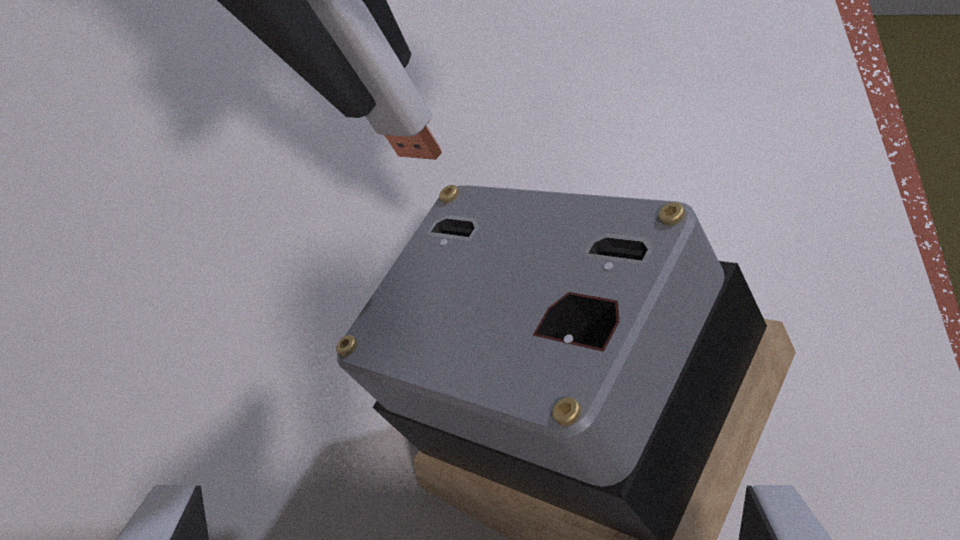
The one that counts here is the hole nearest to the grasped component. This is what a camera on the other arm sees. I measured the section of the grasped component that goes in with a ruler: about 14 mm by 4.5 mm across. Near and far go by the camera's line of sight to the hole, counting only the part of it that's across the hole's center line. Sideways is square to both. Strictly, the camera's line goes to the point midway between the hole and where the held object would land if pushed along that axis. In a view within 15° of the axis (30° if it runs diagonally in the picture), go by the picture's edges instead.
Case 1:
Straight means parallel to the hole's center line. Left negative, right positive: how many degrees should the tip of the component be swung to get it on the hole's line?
4°
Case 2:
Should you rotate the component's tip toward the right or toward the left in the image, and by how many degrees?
Toward the right, 4°
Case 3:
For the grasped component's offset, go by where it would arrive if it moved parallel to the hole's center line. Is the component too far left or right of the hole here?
right
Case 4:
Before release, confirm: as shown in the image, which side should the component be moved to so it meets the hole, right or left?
Left
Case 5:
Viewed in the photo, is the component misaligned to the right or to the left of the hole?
Right
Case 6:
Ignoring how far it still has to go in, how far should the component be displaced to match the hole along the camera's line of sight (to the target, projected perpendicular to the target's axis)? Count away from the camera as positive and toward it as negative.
+3.3 mm
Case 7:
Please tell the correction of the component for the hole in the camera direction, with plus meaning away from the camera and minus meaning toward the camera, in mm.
+3.3 mm
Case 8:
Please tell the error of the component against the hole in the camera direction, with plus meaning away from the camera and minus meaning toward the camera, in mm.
-3.3 mm
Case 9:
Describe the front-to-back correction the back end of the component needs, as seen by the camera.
Leaning toward the camera
